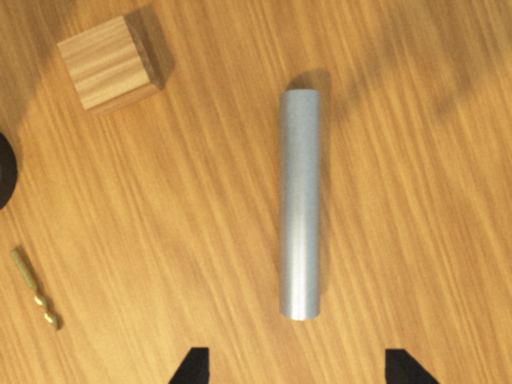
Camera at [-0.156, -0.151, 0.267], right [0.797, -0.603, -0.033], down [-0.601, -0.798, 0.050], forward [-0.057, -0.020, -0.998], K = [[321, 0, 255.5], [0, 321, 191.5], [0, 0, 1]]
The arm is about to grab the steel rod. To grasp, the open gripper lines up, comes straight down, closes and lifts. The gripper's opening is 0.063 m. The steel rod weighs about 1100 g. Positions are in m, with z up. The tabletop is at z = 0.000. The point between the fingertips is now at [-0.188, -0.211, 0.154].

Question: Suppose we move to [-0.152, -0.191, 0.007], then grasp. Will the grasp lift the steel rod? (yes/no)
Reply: yes
